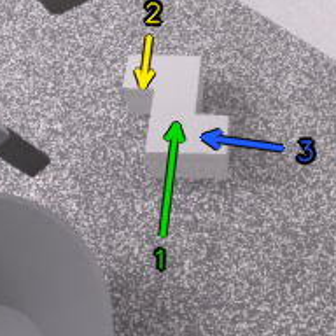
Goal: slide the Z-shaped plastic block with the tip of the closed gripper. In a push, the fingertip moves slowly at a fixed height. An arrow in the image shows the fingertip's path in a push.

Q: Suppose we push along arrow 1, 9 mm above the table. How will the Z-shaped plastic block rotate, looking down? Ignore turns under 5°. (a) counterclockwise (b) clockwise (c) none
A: c
